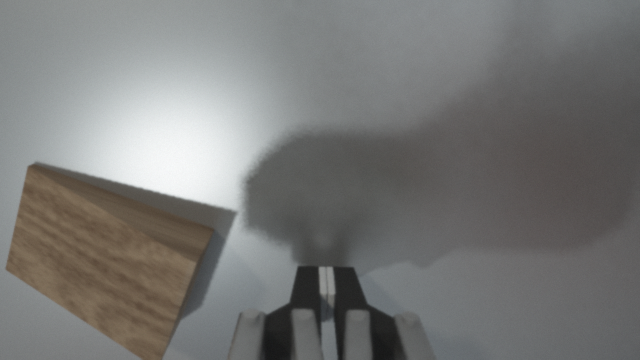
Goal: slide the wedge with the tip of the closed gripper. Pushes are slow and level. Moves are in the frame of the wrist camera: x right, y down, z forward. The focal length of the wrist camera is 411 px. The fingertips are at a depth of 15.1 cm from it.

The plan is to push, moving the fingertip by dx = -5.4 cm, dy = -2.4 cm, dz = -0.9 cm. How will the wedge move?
It slides, and turns counterclockwise by about 30° (seen from above).

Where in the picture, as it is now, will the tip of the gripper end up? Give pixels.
(171, 216)

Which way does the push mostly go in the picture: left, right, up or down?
left

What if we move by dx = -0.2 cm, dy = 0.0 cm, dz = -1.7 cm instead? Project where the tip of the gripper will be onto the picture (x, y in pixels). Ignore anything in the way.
(319, 293)

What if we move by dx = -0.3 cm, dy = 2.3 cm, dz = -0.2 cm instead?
(318, 345)
